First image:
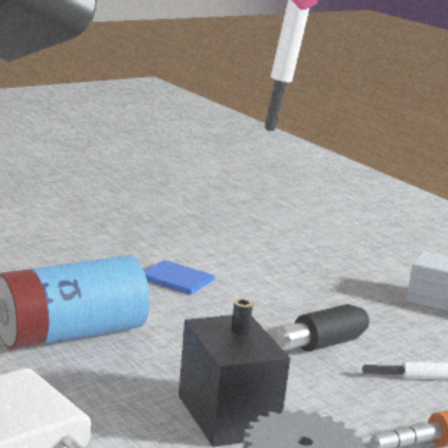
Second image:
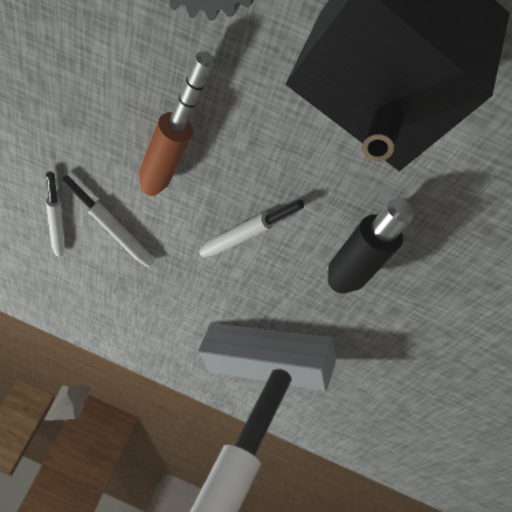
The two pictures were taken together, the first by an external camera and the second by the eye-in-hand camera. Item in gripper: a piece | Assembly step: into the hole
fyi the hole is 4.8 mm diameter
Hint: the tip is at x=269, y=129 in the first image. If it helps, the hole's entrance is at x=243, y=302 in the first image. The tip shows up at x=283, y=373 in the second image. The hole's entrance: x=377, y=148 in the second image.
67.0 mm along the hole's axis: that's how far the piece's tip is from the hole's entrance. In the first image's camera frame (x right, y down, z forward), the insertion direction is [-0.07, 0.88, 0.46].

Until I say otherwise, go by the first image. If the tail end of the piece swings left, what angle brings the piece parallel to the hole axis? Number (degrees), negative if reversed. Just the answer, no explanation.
6.6
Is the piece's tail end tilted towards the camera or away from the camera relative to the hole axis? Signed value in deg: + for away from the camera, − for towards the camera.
-1.4
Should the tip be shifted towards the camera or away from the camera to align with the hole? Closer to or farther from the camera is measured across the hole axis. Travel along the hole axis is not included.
away
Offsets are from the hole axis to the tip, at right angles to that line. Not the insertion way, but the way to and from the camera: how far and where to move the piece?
2.1 mm farther from the camera
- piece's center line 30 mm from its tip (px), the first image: x=289, y=42
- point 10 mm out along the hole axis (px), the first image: x=246, y=278
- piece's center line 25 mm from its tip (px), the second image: x=224, y=490
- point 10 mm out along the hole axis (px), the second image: x=368, y=175
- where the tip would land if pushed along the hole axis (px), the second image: x=364, y=144
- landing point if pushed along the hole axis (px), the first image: x=249, y=305
